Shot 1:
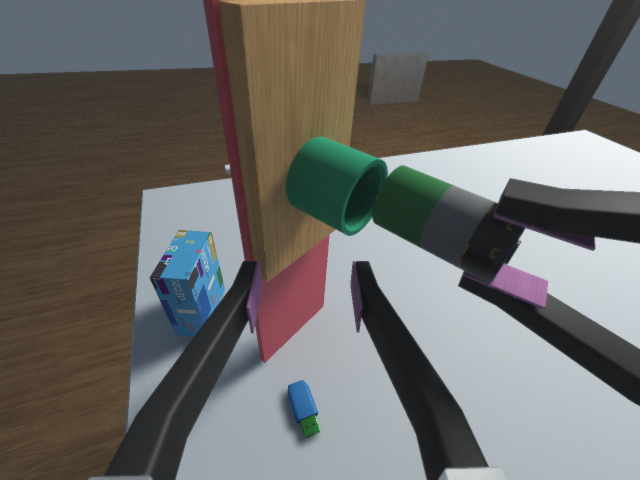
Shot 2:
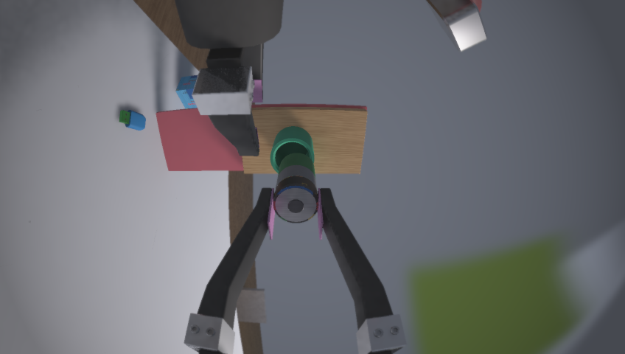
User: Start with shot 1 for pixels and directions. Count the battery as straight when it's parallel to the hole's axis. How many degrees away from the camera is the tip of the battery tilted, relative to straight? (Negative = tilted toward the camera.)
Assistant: 2°

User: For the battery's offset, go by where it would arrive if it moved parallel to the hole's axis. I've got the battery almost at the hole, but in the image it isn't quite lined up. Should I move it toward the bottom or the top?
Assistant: bottom
